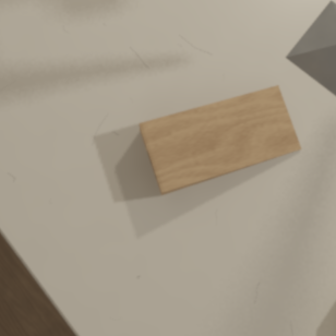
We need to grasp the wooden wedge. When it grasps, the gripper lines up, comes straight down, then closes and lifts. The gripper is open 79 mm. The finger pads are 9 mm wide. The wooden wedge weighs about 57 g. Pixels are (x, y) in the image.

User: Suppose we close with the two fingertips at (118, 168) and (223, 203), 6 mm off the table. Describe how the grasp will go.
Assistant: It slips out as the fingers close.
